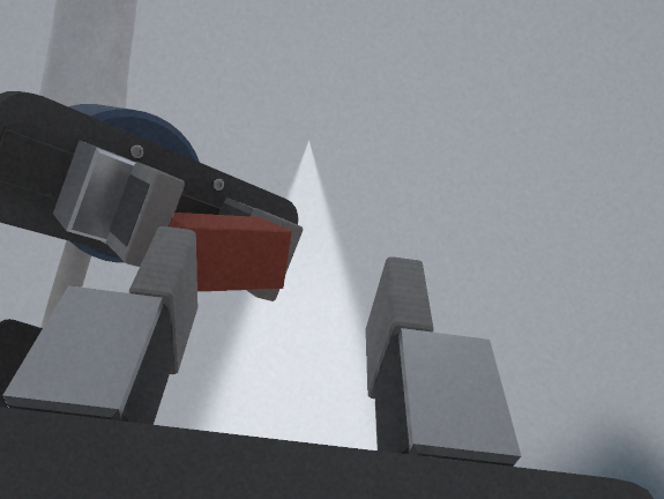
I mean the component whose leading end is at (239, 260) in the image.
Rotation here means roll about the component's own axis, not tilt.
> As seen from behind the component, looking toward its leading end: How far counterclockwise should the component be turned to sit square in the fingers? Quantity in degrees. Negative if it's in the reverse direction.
+15
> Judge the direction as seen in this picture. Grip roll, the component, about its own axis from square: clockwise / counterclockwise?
Counterclockwise
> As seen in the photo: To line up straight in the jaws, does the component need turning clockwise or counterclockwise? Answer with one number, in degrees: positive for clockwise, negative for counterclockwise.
+15
